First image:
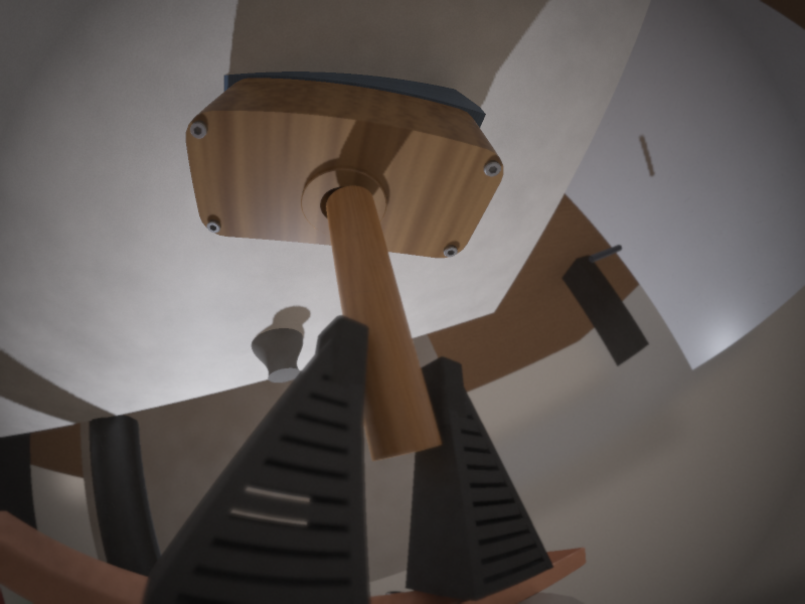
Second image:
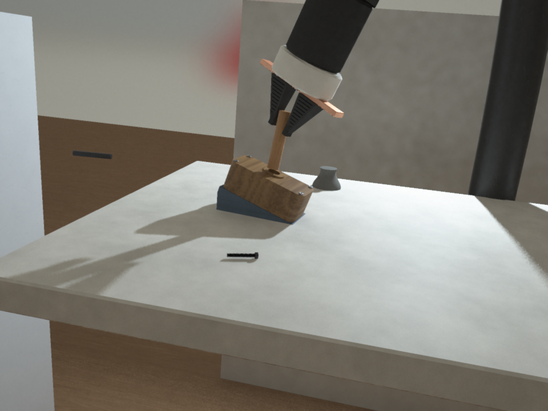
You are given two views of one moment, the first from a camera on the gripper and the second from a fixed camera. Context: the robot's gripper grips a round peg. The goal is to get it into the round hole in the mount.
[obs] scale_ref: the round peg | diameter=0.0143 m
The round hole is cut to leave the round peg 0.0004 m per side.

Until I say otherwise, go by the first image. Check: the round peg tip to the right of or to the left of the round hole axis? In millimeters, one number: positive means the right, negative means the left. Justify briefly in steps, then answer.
Leading end at [350, 204], round hole at [343, 206]
Gap along the axis ≈ 4.4 mm
Pushed straight in, it lands at [350, 195]
Its miss has a component of 6.2 px to the right
Scale that way ≈ 3.2 px/mm
Offset = 6.2 / 3.2 = 1.9 mm
Answer: 1.9
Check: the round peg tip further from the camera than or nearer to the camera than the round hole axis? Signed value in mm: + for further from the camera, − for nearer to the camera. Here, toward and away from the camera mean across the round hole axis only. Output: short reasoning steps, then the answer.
The first image: leading end at [350, 204], round hole at [343, 206]
The second image: leading end at [272, 168], round hole at [274, 171]
Let g be the gap along the axis, d the offset away from the first image's camera, and s the offset to the right in the first image
s ≈ 1.9 mm
In the first image it looks -0.8 mm out along the axis: 0.6 g + 0.8 d - 0.01 s = -0.8
In the second image it looks 3.0 mm out along the axis: 0.95 g + 0.3 d + 0.06 s = 3.0
Solving: g = 4.4 mm, d = -4.3 mm
Answer: -4.3
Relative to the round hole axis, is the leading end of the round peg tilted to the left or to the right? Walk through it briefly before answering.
Leading end at [350, 204]
50 mm back along its center line: [385, 367]
If it were straight, that would be at [343, 361]
The difference has a component of 44.4 px to the right
At about 4.85 px/mm, that's 44.4 / 4.85 = 9.2 mm
Its tail end leans asin(9.2 / 50) = 11° that way, so its leading end points to the left
Answer: left
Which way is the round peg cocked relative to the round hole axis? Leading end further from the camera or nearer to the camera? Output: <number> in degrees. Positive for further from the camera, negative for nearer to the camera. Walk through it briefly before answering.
If it were straight, the round peg would be seen about 37° from end-on
It's seen about 43° from end-on
Its tail end leans 43 - 37 = 6° further from the camera, so its leading end points nearer to the camera
Answer: -6
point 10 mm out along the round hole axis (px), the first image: [341, 226]
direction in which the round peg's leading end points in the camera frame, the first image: [-0.24, -0.86, 0.46]
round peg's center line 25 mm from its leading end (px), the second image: [277, 148]
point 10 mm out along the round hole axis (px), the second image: [277, 164]
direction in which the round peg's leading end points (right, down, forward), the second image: [-0.21, 0.95, 0.24]
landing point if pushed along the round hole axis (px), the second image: [271, 171]
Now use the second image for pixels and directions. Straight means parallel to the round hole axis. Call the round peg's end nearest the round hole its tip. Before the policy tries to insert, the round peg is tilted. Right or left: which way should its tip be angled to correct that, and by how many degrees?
Left, 9 degrees
